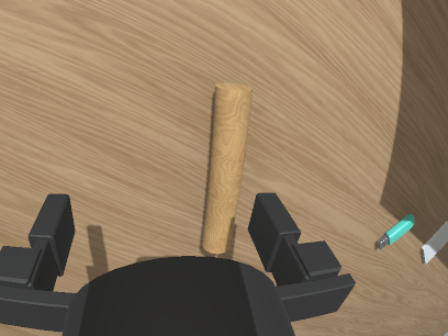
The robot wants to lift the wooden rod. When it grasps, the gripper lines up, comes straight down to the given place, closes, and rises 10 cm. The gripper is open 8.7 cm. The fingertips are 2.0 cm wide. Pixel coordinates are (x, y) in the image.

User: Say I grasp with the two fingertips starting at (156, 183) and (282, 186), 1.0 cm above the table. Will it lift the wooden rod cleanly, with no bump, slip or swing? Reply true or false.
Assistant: true
